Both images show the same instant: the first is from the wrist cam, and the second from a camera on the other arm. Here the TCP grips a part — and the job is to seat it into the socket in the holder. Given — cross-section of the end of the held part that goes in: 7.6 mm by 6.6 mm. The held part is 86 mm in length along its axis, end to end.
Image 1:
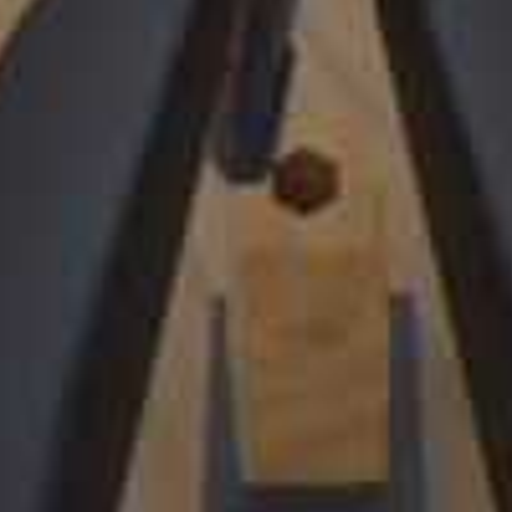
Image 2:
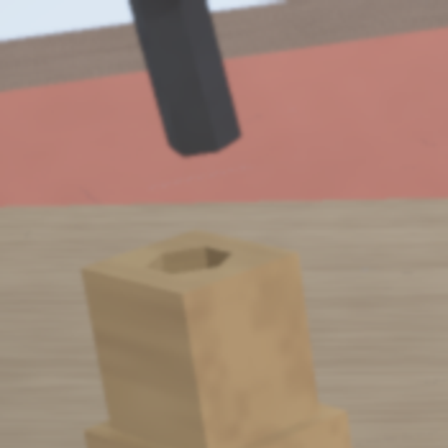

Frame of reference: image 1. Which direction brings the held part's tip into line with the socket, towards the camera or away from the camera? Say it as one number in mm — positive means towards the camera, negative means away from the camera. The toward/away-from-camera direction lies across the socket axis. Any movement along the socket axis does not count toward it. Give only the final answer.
-2.4

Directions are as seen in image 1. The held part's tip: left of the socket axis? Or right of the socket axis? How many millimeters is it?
6.7 mm left

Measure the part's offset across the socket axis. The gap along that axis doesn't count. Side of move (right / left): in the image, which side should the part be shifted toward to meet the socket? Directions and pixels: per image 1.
Right

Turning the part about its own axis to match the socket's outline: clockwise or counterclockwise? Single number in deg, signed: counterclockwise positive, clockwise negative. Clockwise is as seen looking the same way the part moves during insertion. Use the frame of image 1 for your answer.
20
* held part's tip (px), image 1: (242, 158)
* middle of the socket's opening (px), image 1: (304, 181)
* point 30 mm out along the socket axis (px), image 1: (297, 20)
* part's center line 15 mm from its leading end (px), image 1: (257, 76)
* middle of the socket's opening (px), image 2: (189, 260)
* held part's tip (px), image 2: (205, 143)
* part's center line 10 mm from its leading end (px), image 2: (179, 44)
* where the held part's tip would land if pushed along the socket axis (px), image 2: (220, 238)
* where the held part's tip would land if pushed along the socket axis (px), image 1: (246, 206)

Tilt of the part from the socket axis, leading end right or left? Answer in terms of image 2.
right

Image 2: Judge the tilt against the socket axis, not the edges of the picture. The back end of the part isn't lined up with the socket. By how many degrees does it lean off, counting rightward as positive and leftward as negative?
-6°

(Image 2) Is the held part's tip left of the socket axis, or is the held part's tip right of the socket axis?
right

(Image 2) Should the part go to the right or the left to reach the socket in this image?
The left
